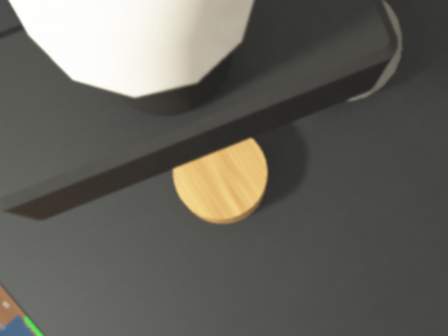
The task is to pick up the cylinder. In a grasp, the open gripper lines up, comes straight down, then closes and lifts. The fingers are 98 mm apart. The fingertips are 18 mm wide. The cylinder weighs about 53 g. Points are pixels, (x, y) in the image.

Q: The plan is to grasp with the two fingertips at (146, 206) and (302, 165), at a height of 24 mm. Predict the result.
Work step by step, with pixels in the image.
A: Way in: clear.
The fingers overlap it by 13 mm from their tips.
Width at the pads: 54 mm
Once gripped, the pads press on it head-on.
Weight: about 53 g
Center of mass: (221, 176), 7 mm horizontally from the middle of where it's gripped
The pads can hold that.
Answer: It's held firmly, and lifts cleanly.
